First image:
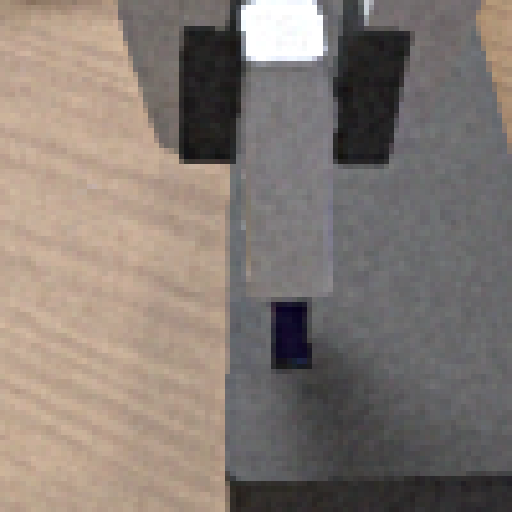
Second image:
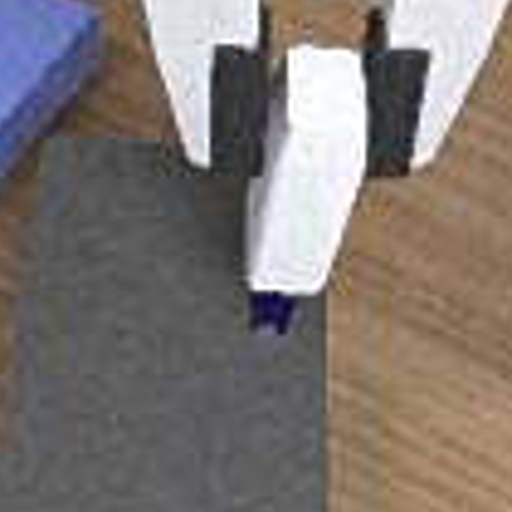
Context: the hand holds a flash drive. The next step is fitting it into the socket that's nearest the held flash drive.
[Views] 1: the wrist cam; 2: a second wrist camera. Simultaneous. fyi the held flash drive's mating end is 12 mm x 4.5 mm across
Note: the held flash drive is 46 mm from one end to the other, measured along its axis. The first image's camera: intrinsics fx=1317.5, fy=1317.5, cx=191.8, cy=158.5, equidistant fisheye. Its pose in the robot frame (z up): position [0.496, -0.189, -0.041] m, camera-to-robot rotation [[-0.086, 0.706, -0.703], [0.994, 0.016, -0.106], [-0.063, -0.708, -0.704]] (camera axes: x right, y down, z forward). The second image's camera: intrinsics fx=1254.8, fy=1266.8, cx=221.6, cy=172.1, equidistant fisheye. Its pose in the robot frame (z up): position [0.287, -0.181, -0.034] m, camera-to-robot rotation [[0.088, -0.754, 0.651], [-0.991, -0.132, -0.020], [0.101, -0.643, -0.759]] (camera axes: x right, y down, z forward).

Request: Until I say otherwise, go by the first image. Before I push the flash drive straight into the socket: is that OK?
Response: No. Turn the flash drive 2.1° clockwise, as seen from its tail end. Then slide it straight in.
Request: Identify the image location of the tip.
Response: (288, 329)
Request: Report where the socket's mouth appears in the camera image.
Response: (290, 333)
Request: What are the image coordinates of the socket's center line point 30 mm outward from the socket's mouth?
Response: (287, 157)
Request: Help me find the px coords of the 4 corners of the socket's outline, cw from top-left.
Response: (270, 300), (308, 299), (312, 369), (271, 370)
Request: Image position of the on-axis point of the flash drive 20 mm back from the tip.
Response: (286, 213)
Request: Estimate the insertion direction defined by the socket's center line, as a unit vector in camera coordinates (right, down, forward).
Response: [0.06, 0.78, 0.63]
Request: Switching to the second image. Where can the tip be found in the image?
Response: (271, 289)
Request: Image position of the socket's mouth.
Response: (269, 293)
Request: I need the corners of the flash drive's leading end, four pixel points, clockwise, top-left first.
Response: (255, 251), (286, 252), (288, 328), (256, 326)
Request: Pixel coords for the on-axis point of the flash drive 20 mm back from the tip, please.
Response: (292, 214)
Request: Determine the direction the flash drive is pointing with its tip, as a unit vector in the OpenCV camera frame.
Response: [-0.10, 0.55, 0.83]
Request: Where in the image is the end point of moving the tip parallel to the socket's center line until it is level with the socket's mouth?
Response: (270, 292)
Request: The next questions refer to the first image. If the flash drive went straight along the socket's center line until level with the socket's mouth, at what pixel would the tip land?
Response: (288, 334)
